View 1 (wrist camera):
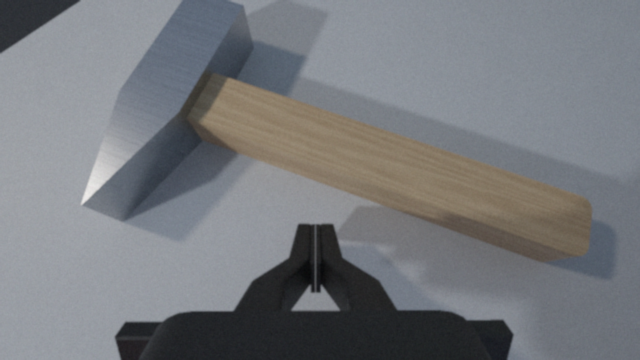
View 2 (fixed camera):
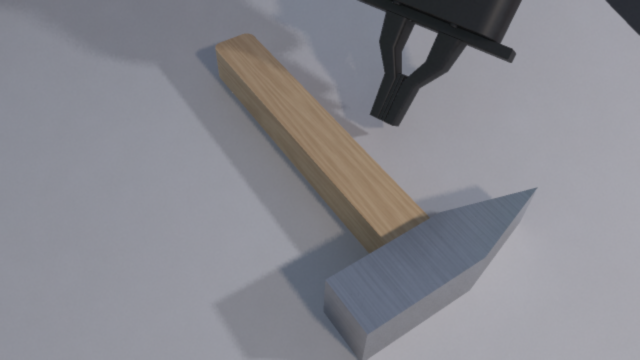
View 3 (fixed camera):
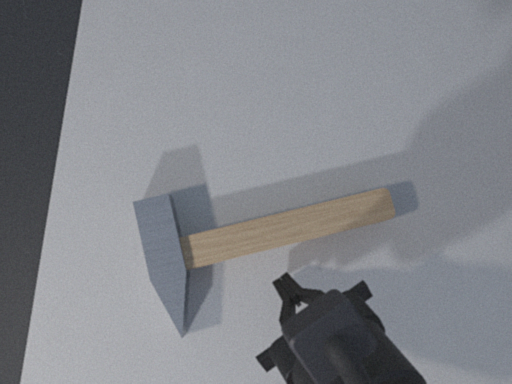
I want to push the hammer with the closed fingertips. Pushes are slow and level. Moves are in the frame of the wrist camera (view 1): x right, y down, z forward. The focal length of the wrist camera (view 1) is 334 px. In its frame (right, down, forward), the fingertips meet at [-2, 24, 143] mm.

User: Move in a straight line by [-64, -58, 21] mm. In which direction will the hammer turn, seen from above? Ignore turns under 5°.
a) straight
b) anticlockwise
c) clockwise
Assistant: a

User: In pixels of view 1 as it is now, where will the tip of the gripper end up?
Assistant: [185, 110]
